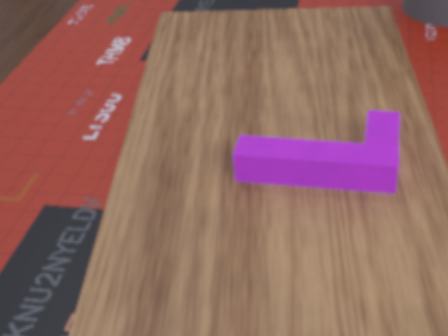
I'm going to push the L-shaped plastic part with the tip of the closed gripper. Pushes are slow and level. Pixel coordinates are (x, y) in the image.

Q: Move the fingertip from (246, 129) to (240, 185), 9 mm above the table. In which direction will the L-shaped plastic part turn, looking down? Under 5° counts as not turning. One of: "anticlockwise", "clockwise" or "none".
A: anticlockwise
